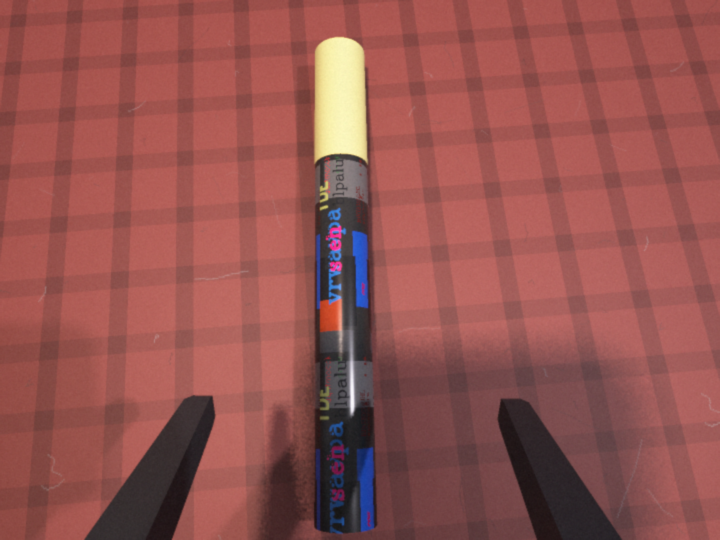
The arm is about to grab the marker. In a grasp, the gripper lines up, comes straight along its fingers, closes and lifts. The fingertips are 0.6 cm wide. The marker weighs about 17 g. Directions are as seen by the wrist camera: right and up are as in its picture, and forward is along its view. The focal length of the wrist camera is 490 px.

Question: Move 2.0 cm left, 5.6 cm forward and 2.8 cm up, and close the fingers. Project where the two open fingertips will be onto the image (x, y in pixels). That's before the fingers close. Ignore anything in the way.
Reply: (202, 258) and (377, 260)

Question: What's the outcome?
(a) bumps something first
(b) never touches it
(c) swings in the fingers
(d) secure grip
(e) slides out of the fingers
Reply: d

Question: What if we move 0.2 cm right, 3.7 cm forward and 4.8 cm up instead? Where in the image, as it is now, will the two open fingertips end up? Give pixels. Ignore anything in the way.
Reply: (265, 178) and (467, 180)

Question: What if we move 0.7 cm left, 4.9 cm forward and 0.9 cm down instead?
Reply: (241, 390) and (425, 392)
